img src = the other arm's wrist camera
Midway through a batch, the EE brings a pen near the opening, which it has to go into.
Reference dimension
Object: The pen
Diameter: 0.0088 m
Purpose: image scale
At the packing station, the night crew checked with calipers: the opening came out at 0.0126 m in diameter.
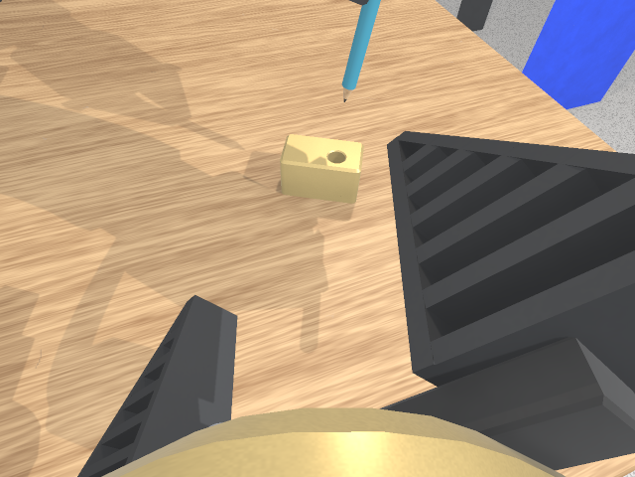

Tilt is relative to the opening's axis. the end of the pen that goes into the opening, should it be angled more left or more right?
right
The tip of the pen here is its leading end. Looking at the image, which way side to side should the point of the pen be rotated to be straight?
Right
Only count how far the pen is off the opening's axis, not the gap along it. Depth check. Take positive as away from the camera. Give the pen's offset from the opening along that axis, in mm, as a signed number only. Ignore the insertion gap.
+3
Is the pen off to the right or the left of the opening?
It's off to the right.
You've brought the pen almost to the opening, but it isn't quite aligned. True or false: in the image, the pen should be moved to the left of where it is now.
True
